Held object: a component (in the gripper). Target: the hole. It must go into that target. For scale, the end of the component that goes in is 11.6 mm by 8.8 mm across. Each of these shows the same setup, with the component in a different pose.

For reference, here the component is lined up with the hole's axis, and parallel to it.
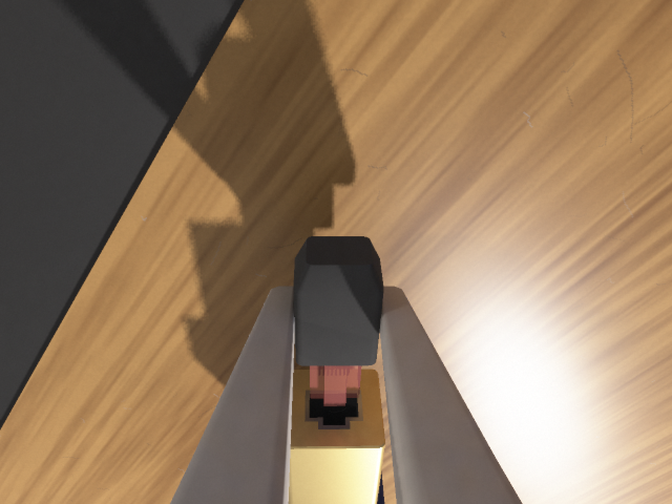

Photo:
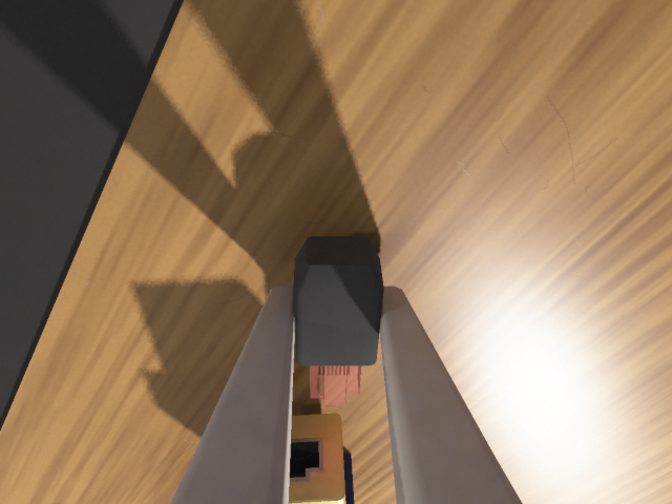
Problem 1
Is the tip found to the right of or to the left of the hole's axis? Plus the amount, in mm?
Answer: 11.4 mm right
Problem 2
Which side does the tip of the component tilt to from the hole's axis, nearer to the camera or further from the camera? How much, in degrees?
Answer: 0°
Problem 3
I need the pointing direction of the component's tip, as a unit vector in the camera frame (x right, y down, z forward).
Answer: [-0.02, 0.78, 0.63]
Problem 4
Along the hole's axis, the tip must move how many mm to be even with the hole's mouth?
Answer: 14.8 mm

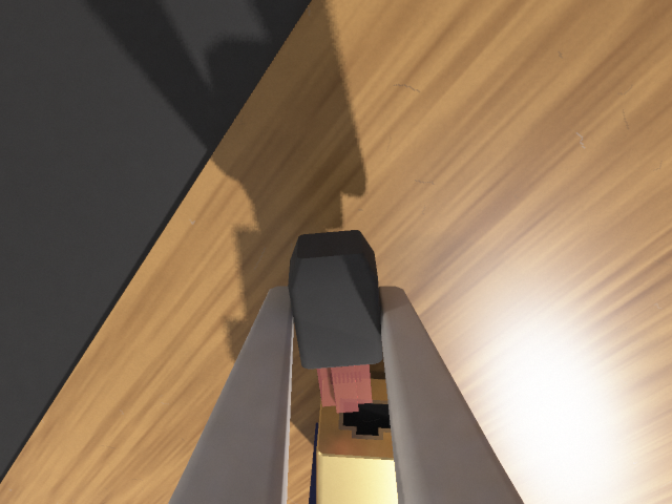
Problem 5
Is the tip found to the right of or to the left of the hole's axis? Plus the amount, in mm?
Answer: 5.4 mm left
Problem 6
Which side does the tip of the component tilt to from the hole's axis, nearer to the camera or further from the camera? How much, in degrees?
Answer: 5° nearer
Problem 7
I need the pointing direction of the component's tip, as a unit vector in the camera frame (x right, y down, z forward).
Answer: [0.09, 0.83, 0.55]
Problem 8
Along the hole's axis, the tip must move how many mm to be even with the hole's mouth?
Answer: 10.2 mm

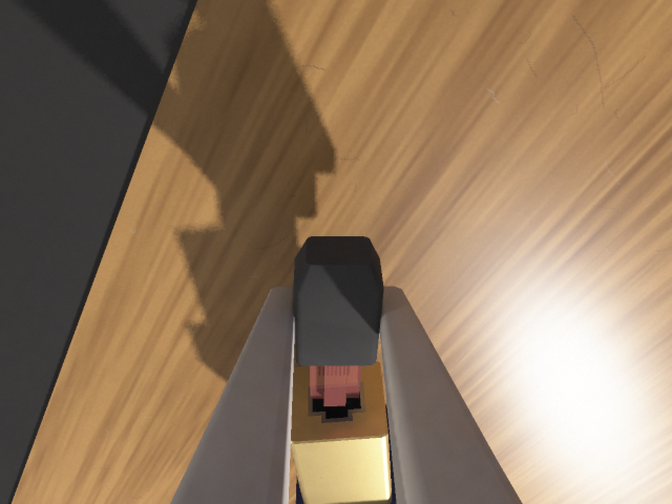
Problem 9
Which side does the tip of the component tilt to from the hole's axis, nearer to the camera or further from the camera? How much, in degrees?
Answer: 1° further
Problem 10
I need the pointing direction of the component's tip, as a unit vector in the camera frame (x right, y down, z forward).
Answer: [-0.02, 0.78, 0.63]
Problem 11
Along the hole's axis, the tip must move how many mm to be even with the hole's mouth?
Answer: 7.0 mm

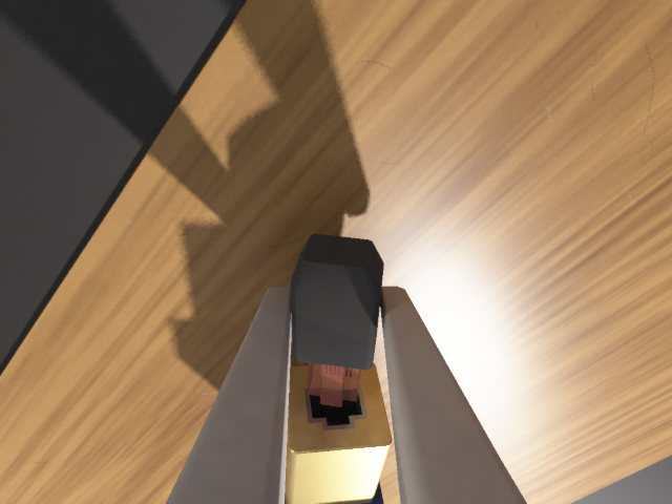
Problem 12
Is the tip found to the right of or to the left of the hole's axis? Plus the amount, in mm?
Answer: 0.9 mm left
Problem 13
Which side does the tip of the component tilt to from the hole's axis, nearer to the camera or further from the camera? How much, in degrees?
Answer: 4° nearer
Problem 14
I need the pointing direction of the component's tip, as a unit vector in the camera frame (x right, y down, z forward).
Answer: [-0.02, 0.78, 0.63]
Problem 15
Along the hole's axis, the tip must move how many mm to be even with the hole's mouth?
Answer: 3.1 mm

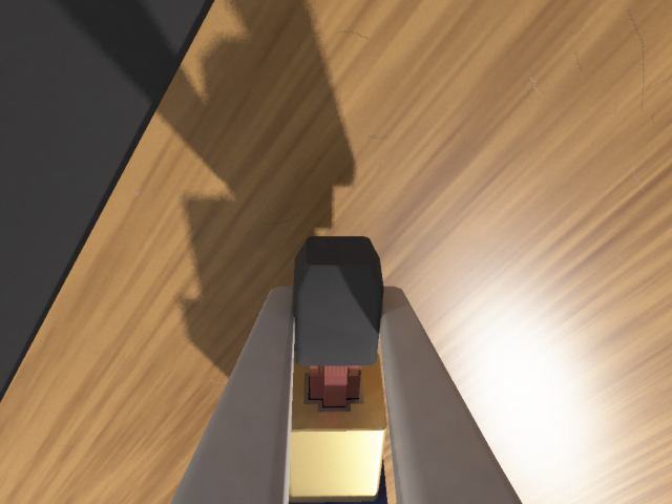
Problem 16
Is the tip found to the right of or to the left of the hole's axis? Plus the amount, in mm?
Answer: 0.2 mm right
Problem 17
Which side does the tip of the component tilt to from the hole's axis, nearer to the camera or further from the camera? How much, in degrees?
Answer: 0°
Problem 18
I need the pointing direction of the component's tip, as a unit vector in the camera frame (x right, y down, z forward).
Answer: [-0.02, 0.78, 0.63]
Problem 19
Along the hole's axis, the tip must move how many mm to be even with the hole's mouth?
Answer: 0.2 mm

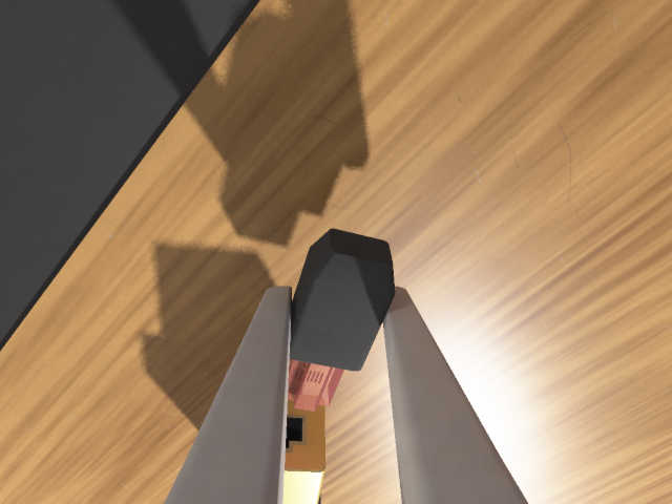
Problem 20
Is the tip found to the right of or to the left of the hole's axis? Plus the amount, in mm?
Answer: 5.1 mm right
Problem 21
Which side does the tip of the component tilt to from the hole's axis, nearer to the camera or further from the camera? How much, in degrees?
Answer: 4° nearer
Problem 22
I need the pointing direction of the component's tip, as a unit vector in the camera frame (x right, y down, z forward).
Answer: [-0.29, 0.80, 0.52]
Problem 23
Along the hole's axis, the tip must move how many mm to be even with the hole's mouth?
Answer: 18.8 mm

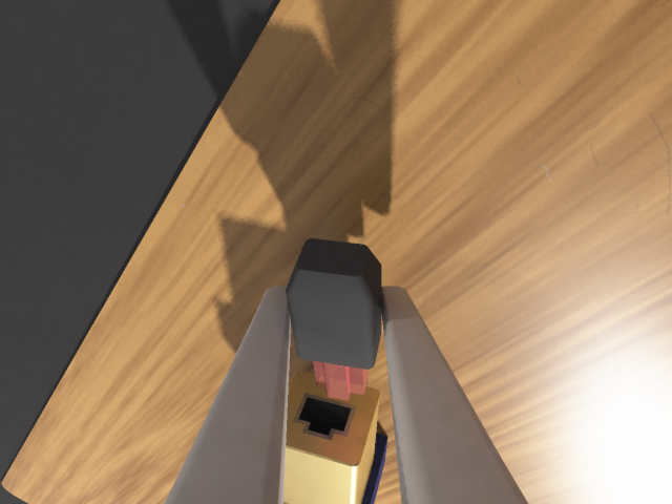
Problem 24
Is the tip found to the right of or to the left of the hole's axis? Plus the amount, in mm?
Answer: 4.4 mm right
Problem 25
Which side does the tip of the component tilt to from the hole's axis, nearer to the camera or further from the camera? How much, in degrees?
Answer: 4° further
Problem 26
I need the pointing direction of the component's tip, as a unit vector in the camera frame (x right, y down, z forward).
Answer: [0.06, 0.71, 0.70]
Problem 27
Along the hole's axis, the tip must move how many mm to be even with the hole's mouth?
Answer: 12.1 mm
